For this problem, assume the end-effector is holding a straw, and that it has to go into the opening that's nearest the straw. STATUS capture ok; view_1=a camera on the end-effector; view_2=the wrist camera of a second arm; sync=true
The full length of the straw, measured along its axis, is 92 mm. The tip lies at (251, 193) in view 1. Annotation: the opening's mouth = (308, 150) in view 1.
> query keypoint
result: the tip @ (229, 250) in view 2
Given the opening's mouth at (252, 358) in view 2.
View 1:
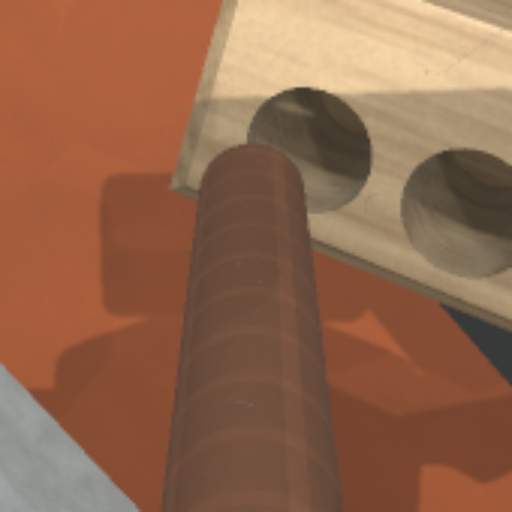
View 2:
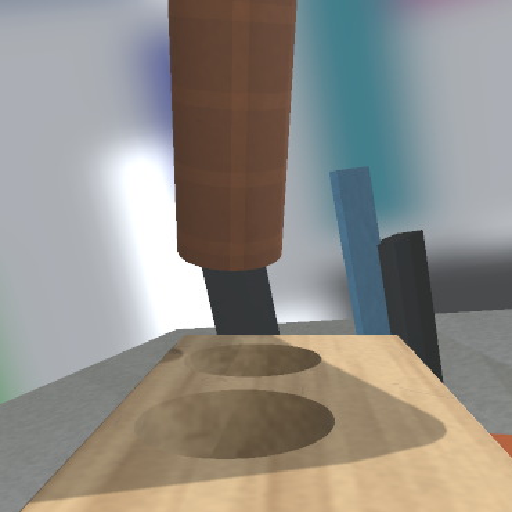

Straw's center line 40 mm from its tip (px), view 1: (251, 407)
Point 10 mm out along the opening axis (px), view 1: (281, 179)
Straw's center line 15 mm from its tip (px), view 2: (231, 87)
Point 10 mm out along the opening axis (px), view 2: (251, 257)
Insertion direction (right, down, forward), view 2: [0.00, 0.98, 0.21]
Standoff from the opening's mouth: 10.6 mm
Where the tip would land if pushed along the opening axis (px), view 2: (232, 353)
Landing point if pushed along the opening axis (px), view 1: (282, 162)

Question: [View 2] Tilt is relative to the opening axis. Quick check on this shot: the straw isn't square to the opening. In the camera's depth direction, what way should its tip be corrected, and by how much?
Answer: Toward the camera, 18°

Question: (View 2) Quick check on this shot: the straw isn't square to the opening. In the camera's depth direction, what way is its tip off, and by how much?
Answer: Away from the camera, 18°

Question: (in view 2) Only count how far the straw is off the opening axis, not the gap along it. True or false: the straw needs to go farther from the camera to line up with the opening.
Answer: False

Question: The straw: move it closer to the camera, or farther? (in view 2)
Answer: Closer

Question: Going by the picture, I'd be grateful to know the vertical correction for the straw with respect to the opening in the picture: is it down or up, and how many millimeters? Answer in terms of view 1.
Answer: Up, 1.6 mm

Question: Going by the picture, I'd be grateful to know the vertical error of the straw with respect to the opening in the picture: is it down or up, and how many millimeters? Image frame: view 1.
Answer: Down, 1.6 mm

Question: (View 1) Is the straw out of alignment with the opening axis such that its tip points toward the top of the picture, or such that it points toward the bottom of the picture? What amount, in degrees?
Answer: Up, 1°

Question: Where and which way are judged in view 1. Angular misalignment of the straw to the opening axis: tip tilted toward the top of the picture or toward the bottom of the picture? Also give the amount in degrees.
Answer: Up, 1°
